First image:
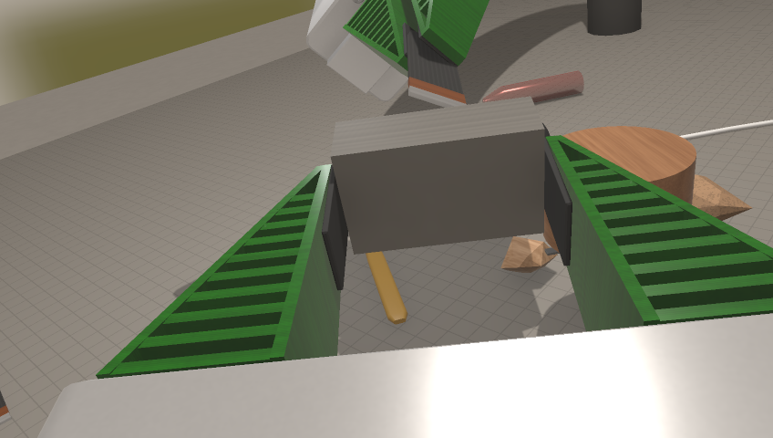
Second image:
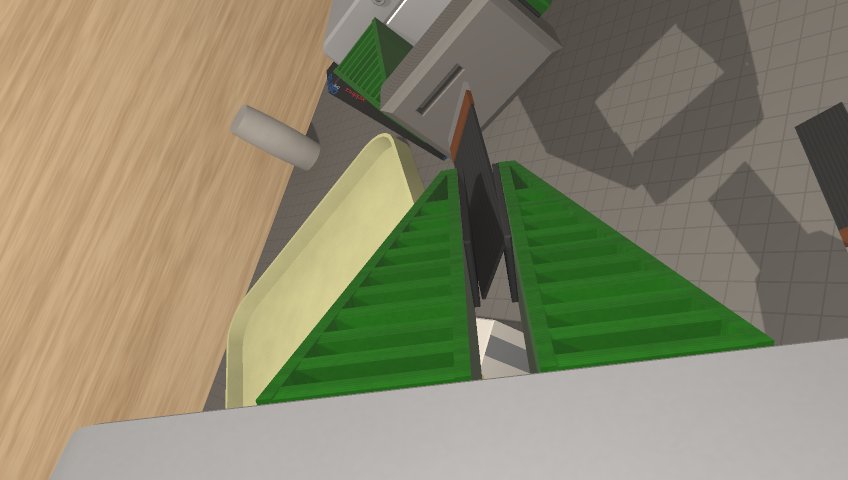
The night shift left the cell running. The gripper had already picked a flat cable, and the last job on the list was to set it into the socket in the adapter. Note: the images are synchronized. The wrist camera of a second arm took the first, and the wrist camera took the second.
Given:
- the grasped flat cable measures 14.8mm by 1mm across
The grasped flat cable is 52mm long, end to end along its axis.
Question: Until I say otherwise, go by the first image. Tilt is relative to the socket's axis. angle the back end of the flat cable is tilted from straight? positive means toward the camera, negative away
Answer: -3°
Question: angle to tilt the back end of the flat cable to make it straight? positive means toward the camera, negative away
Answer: +3°
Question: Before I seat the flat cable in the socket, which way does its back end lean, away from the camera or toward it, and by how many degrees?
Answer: Away from the camera, by 3 degrees.
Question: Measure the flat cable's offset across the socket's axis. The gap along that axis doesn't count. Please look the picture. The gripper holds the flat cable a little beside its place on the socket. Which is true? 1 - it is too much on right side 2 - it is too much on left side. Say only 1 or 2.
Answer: 2
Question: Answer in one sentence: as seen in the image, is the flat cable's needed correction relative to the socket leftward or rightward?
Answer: Its needed correction is rightward.
